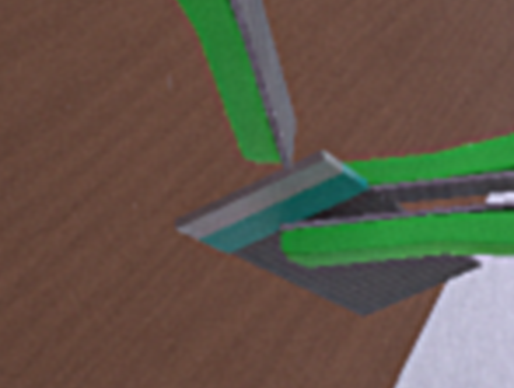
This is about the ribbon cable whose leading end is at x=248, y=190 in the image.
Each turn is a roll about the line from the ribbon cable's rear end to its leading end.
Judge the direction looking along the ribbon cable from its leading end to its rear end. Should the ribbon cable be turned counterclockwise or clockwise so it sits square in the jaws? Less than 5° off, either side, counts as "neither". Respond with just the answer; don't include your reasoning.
clockwise
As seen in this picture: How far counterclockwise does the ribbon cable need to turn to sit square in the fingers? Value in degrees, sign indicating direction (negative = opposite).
-12
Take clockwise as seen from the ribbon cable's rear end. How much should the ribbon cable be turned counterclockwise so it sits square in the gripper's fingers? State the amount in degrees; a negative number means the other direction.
12
